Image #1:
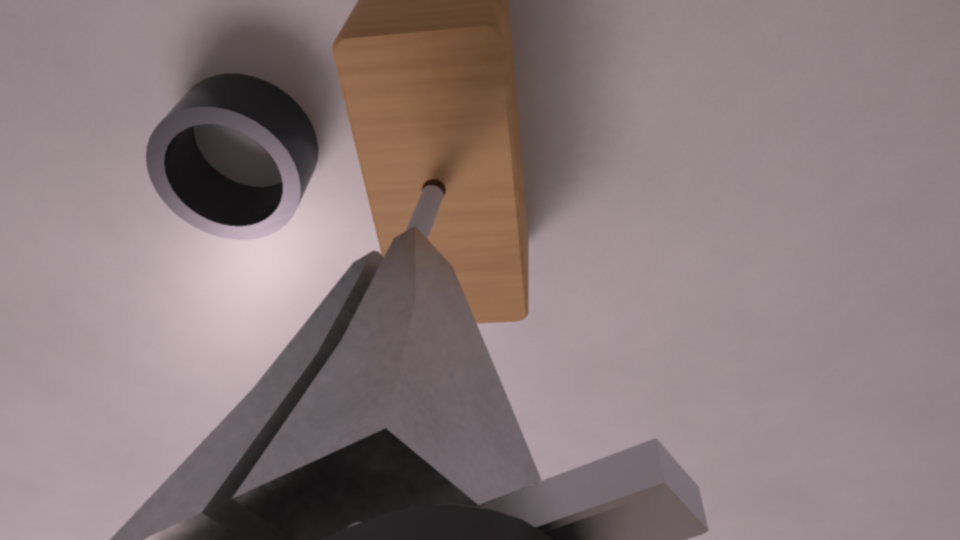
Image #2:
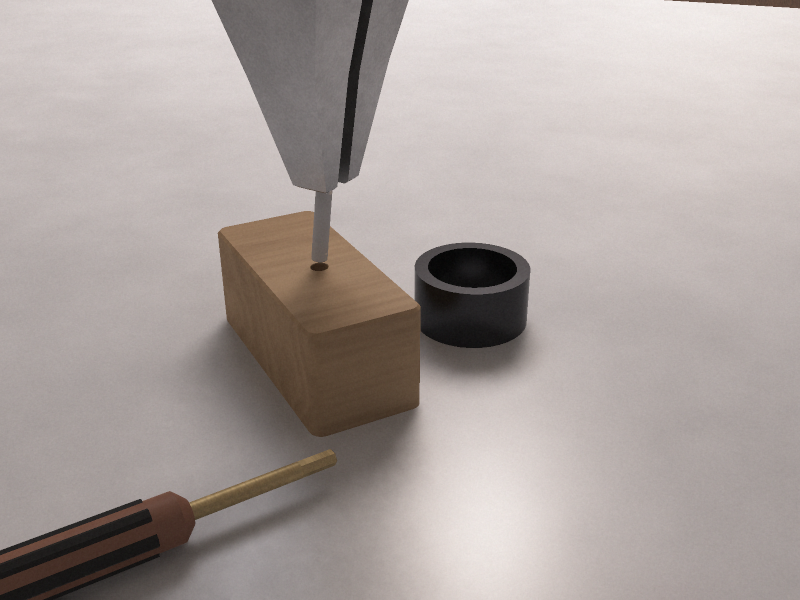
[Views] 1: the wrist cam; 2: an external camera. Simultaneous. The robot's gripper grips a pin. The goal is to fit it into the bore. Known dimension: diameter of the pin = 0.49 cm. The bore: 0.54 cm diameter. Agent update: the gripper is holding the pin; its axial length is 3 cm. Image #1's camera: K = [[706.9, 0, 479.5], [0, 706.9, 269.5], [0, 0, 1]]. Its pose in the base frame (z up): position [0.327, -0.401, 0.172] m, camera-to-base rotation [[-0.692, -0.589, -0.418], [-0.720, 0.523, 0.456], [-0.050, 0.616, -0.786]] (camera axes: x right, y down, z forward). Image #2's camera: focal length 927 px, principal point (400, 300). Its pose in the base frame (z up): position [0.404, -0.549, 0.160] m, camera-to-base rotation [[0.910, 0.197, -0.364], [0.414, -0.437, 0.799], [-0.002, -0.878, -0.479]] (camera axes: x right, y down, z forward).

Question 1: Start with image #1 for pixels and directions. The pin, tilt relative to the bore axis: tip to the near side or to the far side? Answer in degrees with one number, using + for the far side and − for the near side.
-5
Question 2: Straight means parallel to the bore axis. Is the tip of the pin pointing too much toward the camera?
Yes
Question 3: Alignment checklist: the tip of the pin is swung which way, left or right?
right
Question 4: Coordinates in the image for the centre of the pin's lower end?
(433, 193)
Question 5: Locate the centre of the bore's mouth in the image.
(434, 189)
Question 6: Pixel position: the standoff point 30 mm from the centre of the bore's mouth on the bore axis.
(418, 270)
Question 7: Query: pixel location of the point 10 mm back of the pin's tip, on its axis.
(422, 220)
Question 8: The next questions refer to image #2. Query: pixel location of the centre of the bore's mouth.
(319, 266)
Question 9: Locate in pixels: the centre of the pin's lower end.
(319, 259)
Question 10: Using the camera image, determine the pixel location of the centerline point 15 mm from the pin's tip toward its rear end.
(322, 212)
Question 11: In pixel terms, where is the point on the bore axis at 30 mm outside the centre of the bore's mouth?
(314, 173)
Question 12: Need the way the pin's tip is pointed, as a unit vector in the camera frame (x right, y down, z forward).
[-0.10, 0.92, 0.38]
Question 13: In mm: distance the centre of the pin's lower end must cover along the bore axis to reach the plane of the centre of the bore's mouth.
2.6 mm
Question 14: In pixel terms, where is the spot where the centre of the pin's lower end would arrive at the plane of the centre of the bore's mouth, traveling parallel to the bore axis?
(319, 267)
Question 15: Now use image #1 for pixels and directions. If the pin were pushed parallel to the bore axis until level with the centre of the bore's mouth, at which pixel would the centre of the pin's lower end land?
(434, 187)
